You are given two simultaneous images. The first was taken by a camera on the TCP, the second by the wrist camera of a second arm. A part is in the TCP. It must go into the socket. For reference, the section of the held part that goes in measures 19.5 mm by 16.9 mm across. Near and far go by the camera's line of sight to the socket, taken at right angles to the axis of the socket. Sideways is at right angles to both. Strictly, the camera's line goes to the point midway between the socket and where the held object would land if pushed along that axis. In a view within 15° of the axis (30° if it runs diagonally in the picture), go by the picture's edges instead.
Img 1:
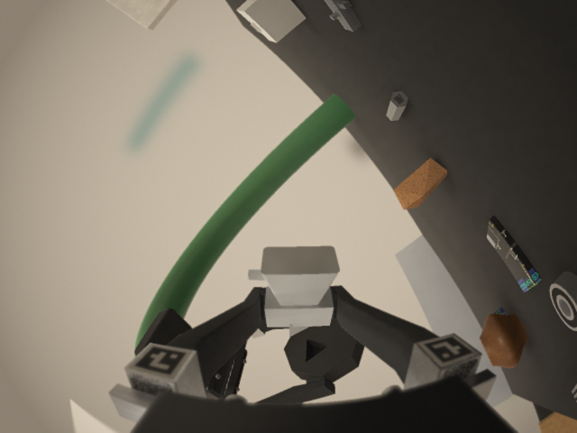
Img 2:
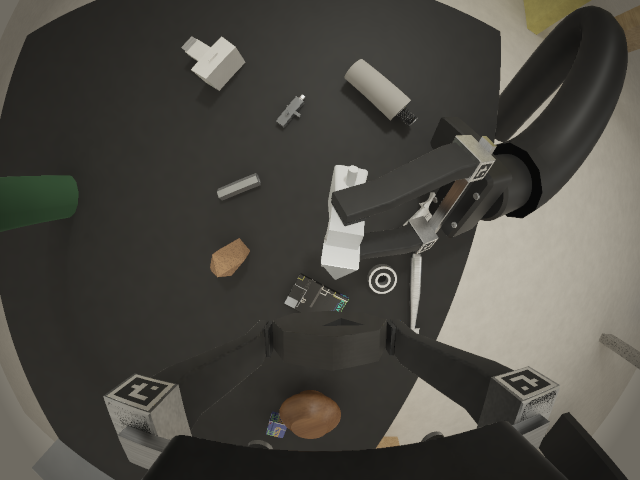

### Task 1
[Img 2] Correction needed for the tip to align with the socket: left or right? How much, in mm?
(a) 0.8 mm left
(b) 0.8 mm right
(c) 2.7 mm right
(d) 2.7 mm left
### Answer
c
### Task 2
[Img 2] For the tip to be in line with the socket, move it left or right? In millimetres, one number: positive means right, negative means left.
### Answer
2.7
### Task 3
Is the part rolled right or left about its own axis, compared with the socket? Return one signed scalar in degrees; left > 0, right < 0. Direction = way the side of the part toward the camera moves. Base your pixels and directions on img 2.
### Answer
-4
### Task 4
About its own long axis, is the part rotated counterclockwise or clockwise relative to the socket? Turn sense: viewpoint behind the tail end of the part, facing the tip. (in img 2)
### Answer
Counterclockwise
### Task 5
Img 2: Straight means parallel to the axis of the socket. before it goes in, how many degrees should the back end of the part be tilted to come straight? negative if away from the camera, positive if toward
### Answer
+29°
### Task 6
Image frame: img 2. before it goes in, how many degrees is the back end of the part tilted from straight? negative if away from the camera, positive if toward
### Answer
-29°
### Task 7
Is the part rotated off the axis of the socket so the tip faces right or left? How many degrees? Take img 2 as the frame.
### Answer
Left, 5 deg
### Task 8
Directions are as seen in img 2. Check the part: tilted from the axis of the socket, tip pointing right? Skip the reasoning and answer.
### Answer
No
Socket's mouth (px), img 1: (314, 348)
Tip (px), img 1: (297, 325)
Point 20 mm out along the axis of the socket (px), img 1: (302, 333)
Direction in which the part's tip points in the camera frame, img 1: [0.01, 0.85, 0.52]
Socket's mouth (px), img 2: (343, 322)
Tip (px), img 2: (338, 271)
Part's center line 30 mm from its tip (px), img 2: (342, 225)
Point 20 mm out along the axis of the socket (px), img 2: (343, 285)
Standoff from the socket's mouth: 27.2 mm
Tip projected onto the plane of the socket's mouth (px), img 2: (337, 322)
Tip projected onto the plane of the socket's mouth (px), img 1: (314, 345)
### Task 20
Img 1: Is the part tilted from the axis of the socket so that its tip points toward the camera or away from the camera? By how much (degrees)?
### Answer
Away, 22 deg
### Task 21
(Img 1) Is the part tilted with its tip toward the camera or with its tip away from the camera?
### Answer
It's tilted 22° with its tip away from the camera.
